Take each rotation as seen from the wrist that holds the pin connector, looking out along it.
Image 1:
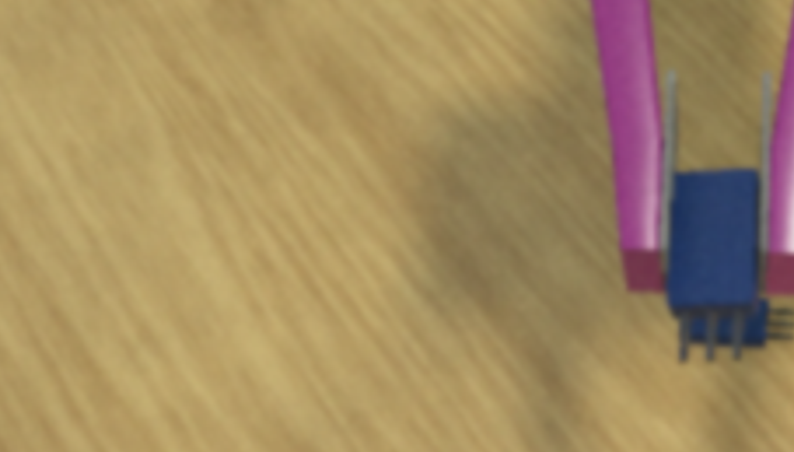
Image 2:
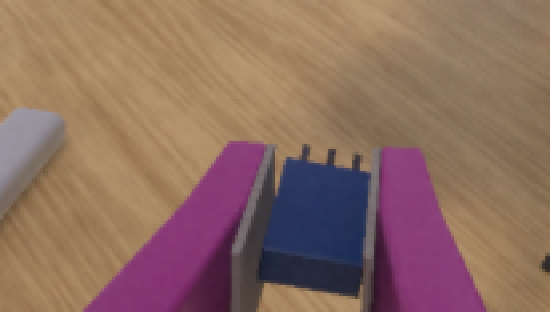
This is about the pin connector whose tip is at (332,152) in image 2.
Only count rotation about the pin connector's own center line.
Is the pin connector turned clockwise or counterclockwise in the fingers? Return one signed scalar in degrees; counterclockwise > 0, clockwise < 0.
-9
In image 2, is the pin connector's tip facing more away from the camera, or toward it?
Away
